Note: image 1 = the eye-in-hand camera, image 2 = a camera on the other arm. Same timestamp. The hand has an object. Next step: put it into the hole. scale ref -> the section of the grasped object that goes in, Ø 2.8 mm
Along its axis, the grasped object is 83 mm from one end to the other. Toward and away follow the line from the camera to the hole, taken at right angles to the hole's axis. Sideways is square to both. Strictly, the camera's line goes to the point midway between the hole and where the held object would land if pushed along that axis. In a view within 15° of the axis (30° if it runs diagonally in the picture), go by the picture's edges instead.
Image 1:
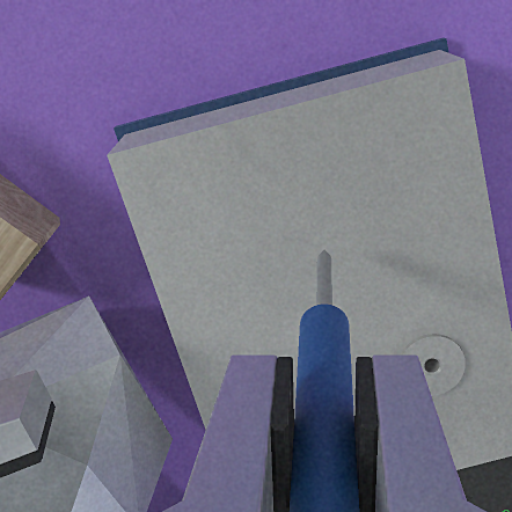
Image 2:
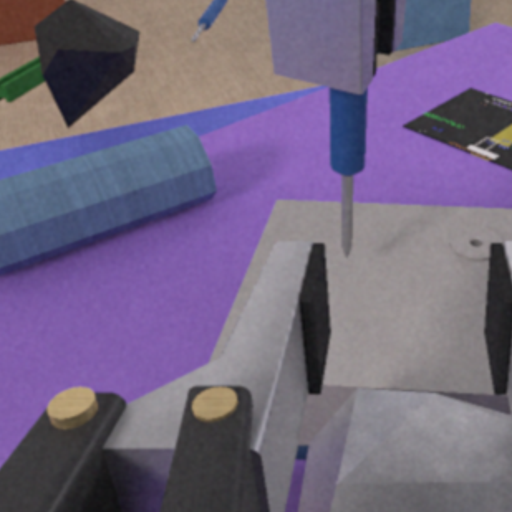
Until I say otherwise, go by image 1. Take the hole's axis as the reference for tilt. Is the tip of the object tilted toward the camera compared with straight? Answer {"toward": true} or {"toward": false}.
{"toward": true}
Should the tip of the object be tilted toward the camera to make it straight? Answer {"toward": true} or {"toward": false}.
{"toward": false}
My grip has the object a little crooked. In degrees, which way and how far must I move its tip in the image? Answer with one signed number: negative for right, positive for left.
6.1°
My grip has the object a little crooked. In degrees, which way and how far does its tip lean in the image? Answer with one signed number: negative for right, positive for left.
-6.1°
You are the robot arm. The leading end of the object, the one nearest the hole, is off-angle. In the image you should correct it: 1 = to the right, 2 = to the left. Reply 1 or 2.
2
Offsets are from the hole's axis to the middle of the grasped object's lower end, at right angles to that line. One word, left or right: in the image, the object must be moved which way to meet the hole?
right
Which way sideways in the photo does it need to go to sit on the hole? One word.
right
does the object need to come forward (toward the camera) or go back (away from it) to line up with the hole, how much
back, 36.1 mm
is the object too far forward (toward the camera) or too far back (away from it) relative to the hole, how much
too far forward, 36.1 mm
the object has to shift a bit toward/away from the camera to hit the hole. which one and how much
away, 36.1 mm
